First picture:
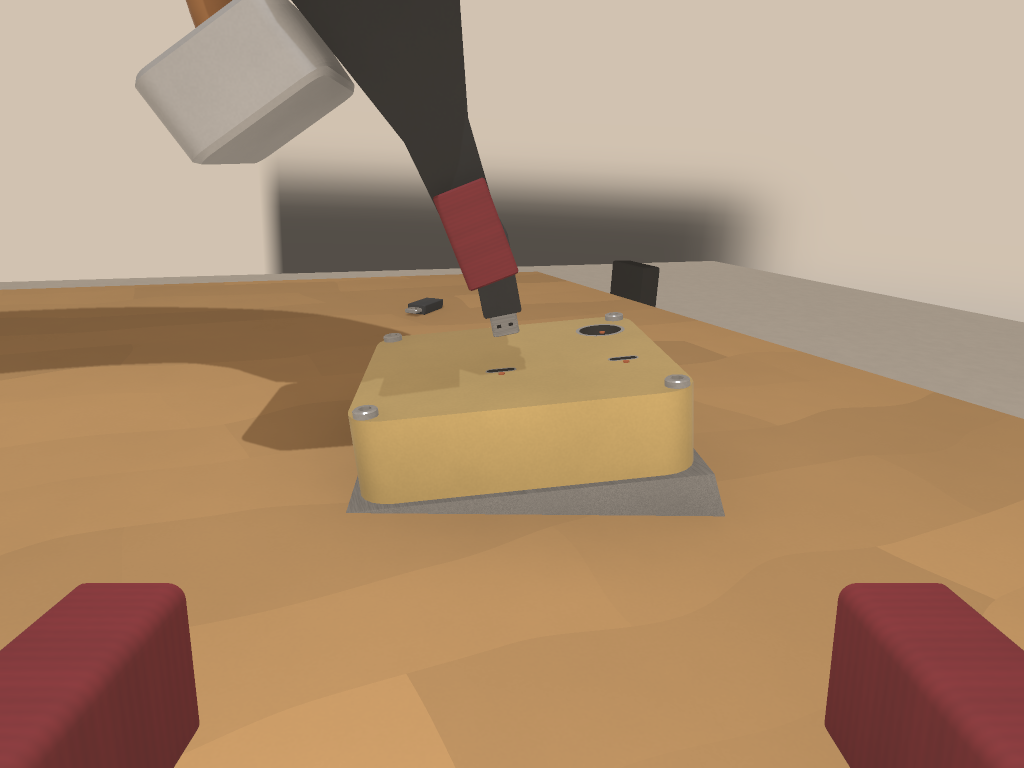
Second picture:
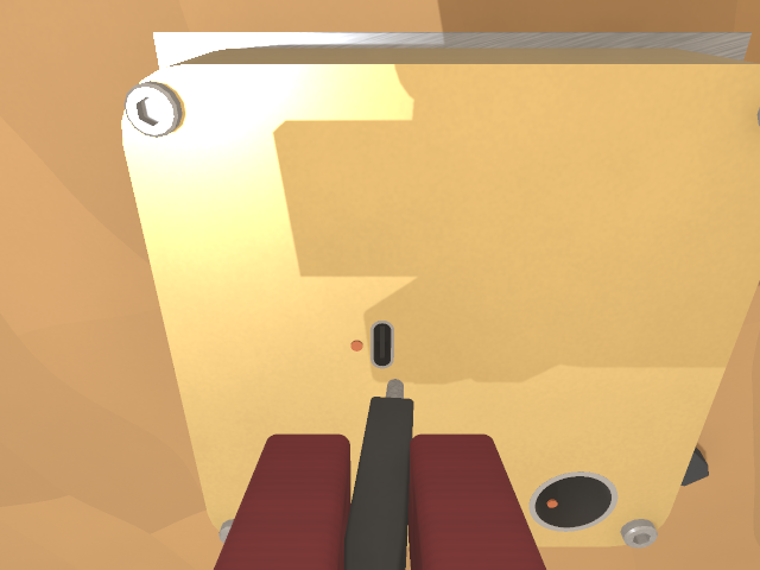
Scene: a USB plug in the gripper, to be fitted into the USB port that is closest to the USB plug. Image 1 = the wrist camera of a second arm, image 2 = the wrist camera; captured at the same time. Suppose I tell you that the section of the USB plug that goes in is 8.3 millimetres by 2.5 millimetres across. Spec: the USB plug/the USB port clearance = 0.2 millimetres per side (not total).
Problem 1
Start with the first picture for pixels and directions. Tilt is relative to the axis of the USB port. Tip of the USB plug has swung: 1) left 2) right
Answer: 2

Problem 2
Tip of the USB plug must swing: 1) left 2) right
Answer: 1

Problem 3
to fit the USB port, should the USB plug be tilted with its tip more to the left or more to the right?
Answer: left

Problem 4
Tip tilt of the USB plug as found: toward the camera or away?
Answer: As found, the tip is tilted 5.6° away from the camera.

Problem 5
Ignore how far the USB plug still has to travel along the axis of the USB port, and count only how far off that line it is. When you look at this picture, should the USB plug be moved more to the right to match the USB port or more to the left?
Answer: left

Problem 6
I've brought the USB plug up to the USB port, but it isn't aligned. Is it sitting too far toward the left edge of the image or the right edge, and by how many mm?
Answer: The right edge, 2.7 mm

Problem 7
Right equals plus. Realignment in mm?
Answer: -2.7 mm

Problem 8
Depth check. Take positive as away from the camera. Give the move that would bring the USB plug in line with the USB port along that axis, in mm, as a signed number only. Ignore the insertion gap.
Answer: -2.0

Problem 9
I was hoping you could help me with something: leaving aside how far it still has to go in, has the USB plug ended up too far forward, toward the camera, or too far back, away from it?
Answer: back

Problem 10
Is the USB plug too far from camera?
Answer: Yes
